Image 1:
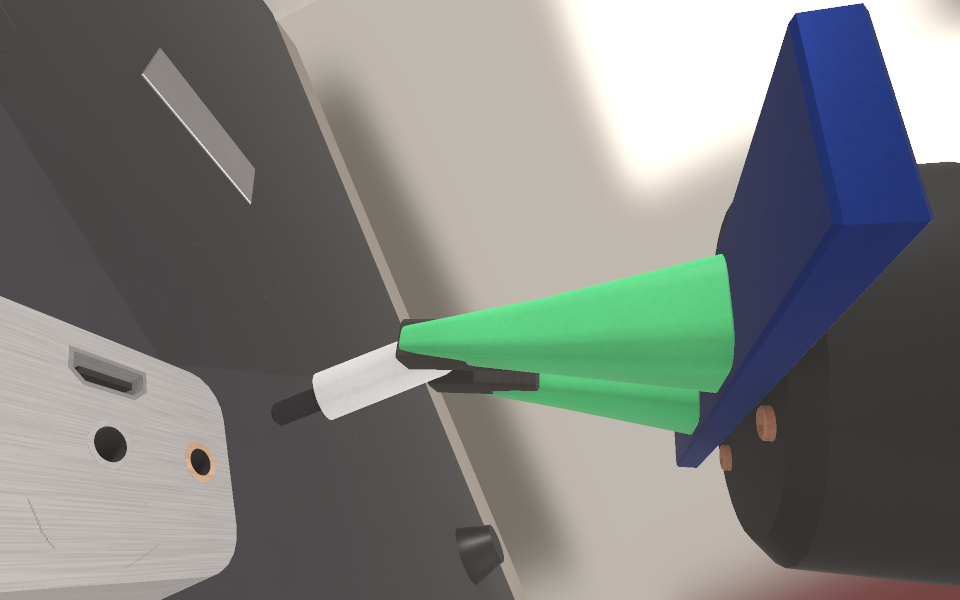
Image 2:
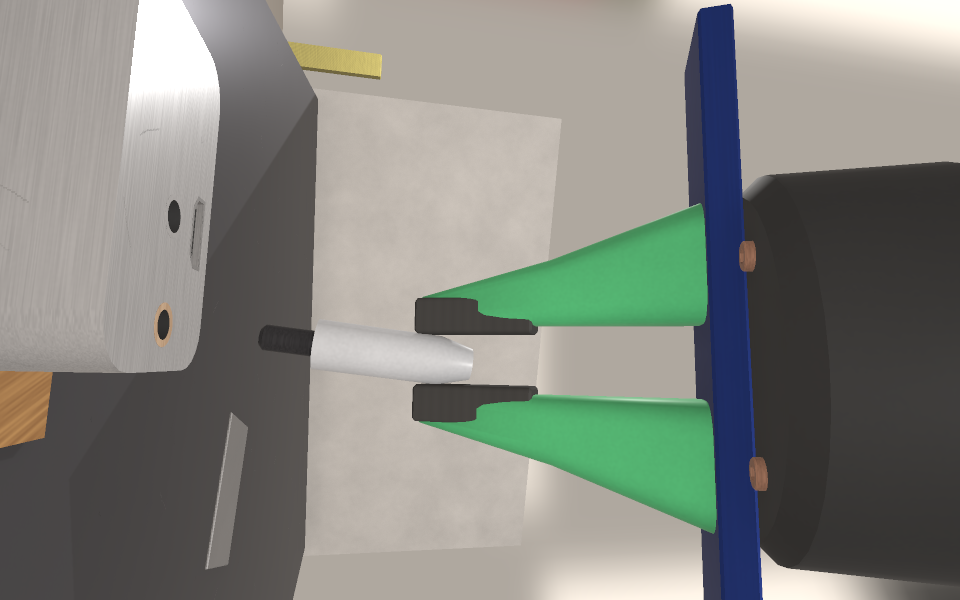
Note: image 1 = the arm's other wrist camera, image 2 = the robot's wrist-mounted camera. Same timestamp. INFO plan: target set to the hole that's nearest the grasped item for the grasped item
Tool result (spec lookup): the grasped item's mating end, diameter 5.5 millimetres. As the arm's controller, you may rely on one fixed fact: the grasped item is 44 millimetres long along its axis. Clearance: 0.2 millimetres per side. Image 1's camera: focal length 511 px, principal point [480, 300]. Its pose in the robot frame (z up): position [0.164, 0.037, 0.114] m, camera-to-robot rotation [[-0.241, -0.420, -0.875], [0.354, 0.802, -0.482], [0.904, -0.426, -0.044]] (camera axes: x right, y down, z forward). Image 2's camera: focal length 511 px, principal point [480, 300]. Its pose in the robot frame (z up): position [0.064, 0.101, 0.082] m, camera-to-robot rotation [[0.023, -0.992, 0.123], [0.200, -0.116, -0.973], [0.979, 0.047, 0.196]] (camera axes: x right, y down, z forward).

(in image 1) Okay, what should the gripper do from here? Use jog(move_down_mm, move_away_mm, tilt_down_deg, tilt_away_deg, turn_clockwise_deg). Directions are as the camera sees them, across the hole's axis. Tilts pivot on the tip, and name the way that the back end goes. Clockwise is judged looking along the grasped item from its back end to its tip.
jog(2.1, -2.9, -4, -5, 0)
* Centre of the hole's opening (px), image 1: [200, 461]
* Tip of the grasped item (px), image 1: [275, 415]
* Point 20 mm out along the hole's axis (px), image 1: [285, 422]
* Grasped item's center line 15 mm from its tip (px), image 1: [341, 389]
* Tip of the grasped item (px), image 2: [261, 336]
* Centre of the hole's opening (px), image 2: [163, 324]
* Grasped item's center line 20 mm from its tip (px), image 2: [359, 349]
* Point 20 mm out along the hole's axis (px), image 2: [272, 328]
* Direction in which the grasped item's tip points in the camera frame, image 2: [-0.97, -0.15, -0.17]
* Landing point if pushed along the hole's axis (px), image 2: [169, 333]
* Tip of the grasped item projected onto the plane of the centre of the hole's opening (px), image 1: [204, 448]
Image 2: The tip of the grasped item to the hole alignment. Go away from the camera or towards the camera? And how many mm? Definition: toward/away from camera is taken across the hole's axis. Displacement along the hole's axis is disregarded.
3.1 mm towards
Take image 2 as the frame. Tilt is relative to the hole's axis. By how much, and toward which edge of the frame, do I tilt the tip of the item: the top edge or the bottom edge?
6.0° toward the bottom edge
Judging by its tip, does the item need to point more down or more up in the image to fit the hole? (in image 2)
down
